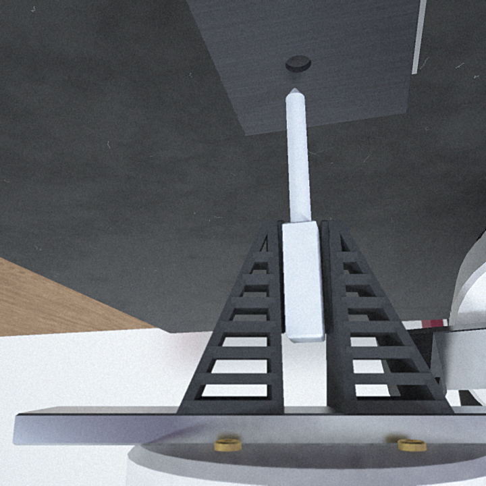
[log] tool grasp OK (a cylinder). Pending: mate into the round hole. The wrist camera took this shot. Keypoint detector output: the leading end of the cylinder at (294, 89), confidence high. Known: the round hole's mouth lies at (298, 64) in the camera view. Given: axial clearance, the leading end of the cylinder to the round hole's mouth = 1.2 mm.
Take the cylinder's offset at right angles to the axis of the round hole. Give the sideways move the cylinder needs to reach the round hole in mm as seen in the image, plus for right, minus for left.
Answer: +1.3 mm
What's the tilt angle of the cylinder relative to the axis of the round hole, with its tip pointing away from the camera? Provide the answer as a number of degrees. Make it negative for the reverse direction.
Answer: 1
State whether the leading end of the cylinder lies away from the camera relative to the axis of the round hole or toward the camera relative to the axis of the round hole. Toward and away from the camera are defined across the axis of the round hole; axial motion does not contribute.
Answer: Away
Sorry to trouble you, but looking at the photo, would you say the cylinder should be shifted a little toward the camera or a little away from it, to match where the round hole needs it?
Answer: toward
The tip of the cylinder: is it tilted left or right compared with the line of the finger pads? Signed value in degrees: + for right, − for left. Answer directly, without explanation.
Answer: 0
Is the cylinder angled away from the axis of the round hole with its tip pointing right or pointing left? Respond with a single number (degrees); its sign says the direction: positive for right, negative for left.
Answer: 1
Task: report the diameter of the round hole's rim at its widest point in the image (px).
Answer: 26
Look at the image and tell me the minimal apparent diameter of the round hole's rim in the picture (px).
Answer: 17
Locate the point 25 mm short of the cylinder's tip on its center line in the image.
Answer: (298, 172)
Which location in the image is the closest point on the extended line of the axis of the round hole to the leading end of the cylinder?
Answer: (298, 68)
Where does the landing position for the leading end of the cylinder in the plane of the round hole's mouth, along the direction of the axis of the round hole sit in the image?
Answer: (294, 85)
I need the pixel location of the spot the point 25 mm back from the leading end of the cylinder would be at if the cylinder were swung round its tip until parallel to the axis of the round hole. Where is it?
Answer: (299, 173)
